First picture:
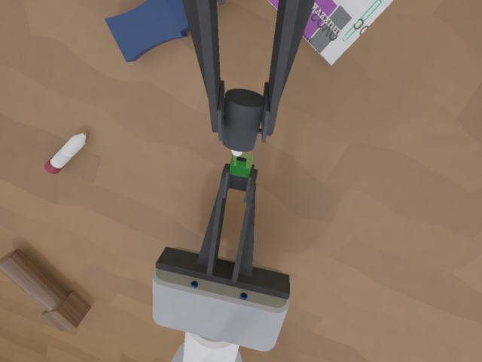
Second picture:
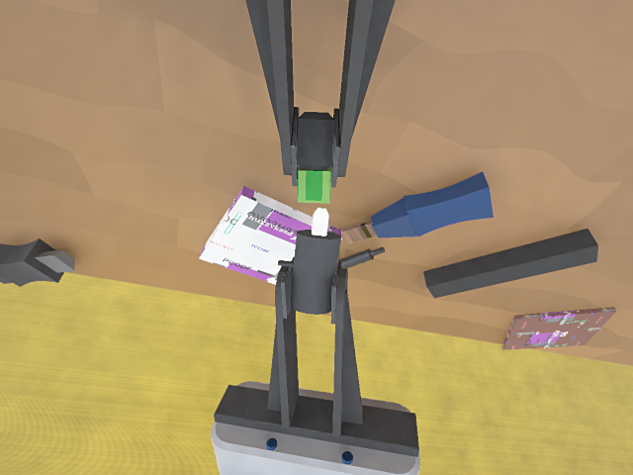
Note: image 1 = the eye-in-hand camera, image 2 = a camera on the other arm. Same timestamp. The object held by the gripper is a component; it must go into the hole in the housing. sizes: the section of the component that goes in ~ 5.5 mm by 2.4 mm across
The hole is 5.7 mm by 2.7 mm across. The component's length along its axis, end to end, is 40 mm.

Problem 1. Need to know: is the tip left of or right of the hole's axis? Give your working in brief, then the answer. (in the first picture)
Tip at (236, 154), hole at (241, 159)
Gap along the axis ≈ 3.0 mm
Pushed straight in, it lands at (236, 158)
Its miss has a component of 5.5 px left
Scale that way ≈ 1.88 px/mm
Offset = 5.5 / 1.88 = 2.9 mm
=> Left
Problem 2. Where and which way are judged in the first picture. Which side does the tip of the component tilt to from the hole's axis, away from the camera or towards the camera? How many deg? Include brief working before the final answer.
If it were straight, the component would be seen about 38° from end-on
It's seen about 34° from end-on
Its back end leans 38 - 34 = 4° towards the camera, so its tip points away from the camera
=> Away, 4°
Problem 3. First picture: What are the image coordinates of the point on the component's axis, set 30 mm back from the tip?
(242, 115)
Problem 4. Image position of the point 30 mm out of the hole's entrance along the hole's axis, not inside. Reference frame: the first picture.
(245, 116)
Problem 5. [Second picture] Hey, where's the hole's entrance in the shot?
(313, 199)
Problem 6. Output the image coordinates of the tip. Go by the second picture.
(321, 208)
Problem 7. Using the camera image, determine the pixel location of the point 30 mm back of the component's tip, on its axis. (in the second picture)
(313, 285)
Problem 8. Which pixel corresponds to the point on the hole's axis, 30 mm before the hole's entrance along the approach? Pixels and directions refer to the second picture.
(311, 275)
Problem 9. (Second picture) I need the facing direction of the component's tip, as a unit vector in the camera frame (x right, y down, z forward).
[0.10, -0.93, -0.34]
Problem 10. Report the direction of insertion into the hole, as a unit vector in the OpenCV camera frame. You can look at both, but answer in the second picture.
[0.03, -0.91, -0.41]
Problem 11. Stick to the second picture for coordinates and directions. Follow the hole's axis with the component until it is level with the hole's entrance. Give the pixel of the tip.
(322, 199)
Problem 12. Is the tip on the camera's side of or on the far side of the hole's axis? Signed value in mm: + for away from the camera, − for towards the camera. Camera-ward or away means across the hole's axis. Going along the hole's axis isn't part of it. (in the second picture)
-0.1
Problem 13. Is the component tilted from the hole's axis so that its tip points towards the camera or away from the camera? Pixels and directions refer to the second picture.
Away
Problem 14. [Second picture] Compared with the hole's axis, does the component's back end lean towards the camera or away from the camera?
Towards
